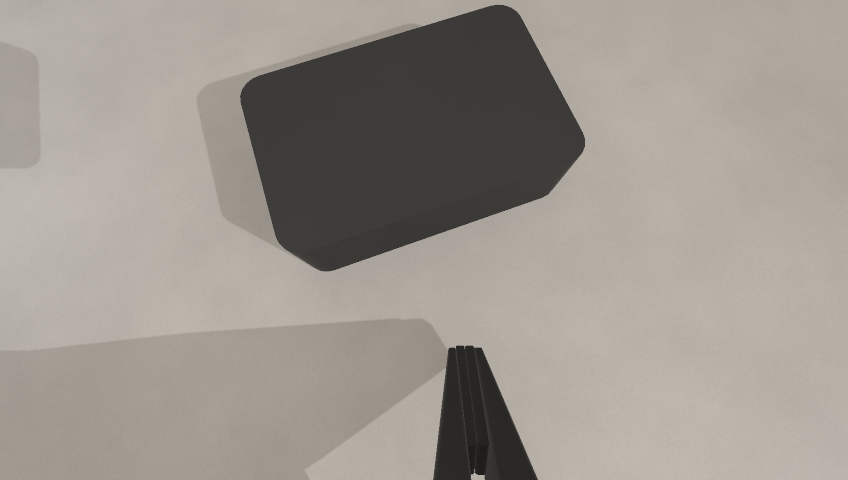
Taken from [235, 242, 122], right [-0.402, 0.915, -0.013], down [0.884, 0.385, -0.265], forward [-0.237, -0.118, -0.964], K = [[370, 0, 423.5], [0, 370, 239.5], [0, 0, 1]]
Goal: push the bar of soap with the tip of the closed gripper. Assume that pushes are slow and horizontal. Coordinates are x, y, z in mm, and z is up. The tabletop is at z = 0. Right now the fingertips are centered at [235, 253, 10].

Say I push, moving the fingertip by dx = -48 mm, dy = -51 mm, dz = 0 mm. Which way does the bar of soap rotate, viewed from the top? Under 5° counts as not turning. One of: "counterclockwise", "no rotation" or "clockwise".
clockwise

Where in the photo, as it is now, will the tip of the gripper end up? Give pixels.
[376, 156]

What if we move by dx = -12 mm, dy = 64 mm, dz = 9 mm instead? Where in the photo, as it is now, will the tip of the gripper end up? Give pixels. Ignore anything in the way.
[720, 422]

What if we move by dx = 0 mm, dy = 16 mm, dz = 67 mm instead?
[653, 448]
